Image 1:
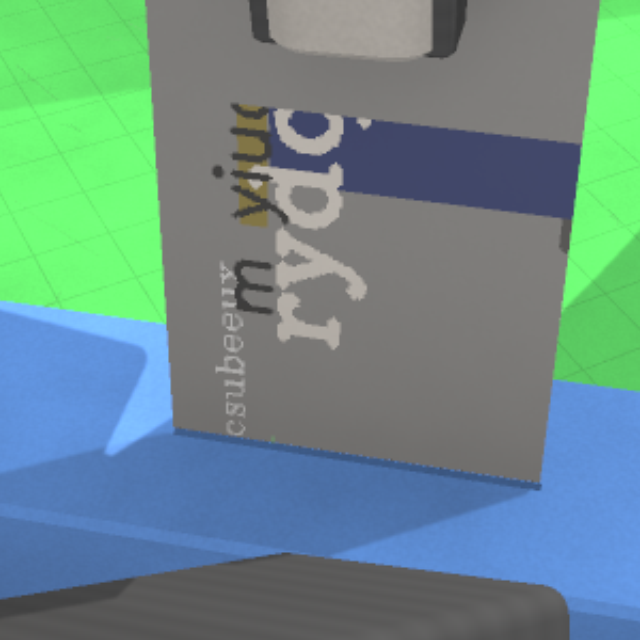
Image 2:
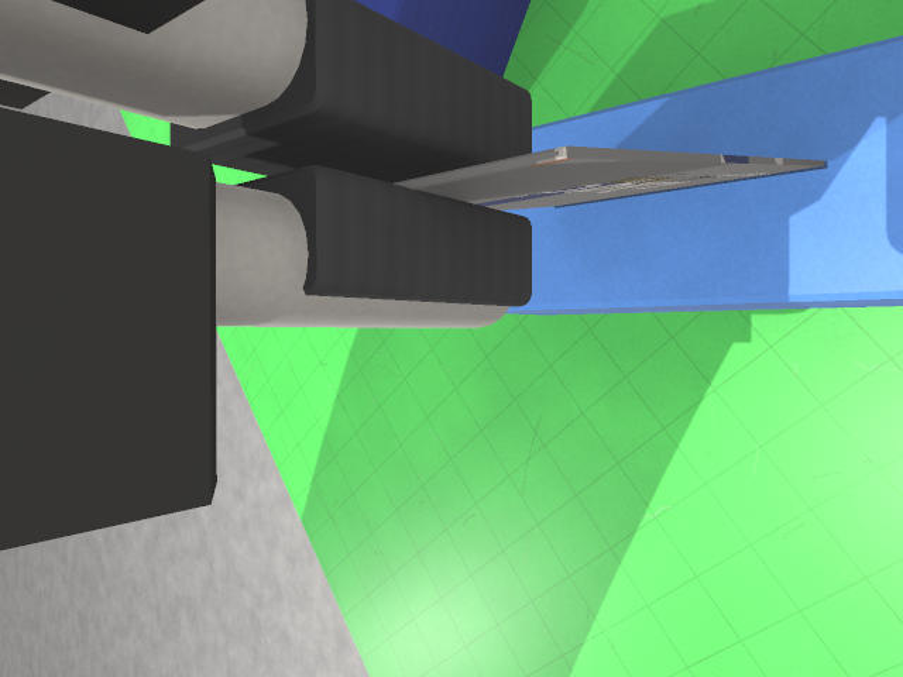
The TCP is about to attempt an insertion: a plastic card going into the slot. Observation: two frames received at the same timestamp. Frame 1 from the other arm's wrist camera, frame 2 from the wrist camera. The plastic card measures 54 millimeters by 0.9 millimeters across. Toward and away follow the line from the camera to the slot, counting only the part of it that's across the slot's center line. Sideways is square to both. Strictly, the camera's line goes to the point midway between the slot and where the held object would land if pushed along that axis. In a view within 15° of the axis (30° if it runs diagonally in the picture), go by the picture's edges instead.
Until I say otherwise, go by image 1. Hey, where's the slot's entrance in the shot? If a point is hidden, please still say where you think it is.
(354, 458)
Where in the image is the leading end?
(353, 453)
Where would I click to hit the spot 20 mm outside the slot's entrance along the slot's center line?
(351, 358)
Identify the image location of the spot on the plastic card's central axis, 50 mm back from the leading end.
(362, 132)
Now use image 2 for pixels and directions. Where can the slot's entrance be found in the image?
(672, 187)
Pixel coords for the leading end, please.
(670, 186)
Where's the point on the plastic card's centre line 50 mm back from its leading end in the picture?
(529, 192)
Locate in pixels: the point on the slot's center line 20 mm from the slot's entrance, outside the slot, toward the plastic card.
(626, 168)
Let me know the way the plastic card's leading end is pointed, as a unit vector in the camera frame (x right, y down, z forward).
[0.64, -0.19, 0.74]
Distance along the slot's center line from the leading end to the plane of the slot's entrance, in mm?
1 mm
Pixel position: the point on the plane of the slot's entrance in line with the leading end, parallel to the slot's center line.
(672, 187)
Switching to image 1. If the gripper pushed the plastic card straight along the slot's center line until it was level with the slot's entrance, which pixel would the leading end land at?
(354, 458)
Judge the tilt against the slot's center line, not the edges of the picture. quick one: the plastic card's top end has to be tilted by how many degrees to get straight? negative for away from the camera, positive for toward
+10°
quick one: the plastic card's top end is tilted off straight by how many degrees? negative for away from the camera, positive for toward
-10°
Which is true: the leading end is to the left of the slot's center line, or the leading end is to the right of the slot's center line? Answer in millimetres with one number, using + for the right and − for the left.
0
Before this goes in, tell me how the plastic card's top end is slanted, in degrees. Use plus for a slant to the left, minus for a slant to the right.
-2°
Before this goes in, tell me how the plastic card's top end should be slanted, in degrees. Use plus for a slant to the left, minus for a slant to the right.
+2°
